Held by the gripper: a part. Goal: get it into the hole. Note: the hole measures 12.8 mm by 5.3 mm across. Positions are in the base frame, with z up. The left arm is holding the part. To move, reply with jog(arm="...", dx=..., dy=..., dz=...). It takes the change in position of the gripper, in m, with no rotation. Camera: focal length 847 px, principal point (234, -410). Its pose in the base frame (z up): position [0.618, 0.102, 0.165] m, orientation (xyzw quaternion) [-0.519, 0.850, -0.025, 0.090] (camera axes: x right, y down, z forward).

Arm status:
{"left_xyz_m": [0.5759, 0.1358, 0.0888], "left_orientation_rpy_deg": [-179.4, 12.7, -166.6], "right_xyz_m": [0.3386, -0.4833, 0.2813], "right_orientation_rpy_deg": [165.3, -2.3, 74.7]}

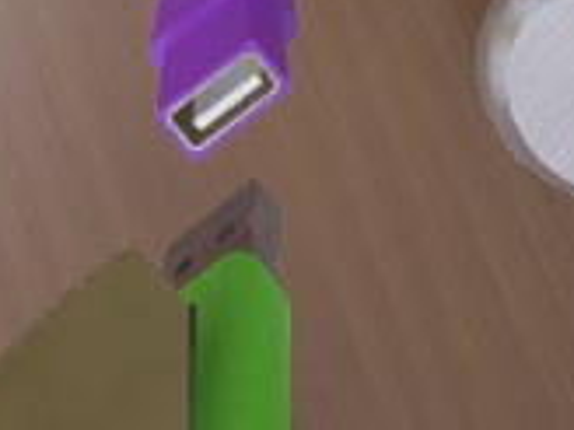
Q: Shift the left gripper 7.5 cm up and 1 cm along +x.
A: jog(arm="left", dx=0.0100, dy=0.0000, dz=0.0750)
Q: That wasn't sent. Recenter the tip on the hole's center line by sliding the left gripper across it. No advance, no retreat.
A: jog(arm="left", dx=0.0030, dy=-0.0014, dz=0.0006)
